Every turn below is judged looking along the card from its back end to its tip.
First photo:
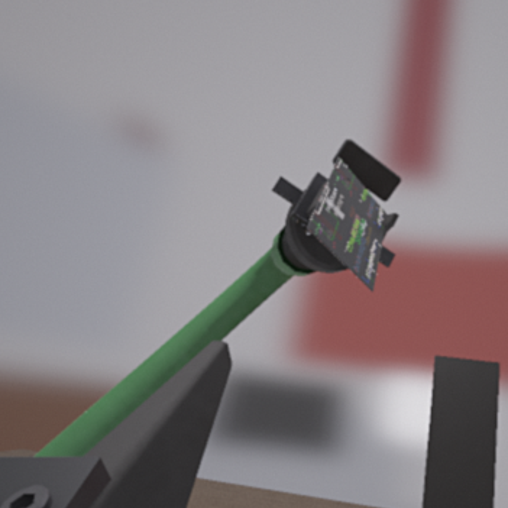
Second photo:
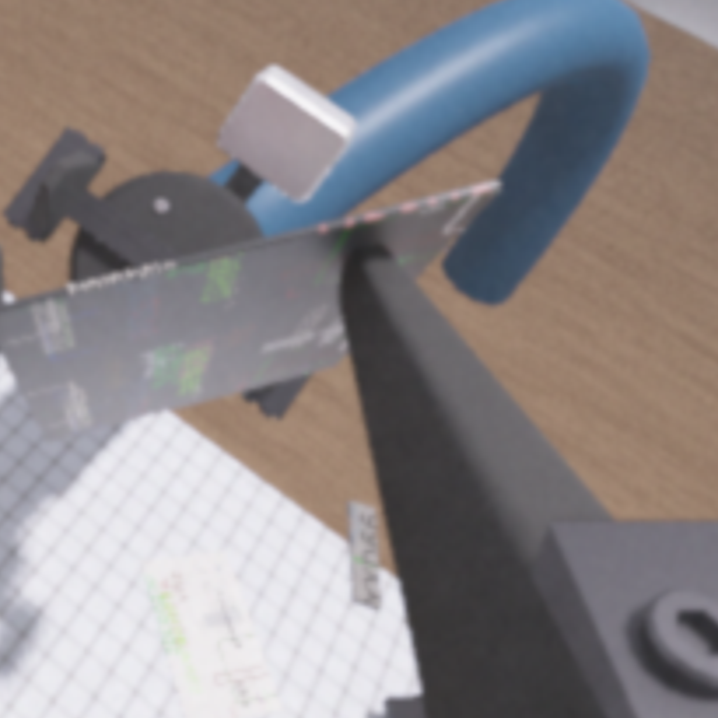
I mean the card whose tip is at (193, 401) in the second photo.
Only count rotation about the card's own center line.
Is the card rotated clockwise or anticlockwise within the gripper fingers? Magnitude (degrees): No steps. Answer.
14.4 degrees anticlockwise

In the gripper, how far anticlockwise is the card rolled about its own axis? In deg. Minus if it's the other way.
14.4
